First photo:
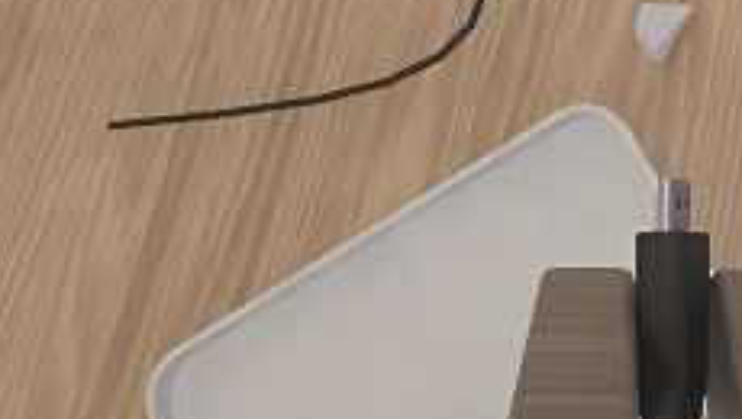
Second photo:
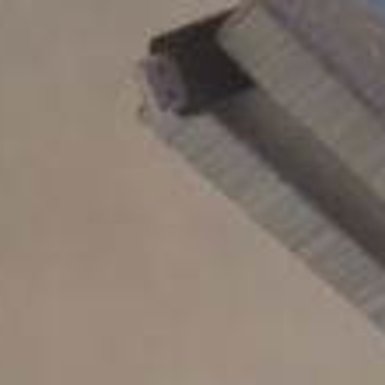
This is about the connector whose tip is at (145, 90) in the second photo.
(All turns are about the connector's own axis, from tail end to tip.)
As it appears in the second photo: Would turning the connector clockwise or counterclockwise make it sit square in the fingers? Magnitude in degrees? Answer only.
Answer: Counterclockwise, 21°
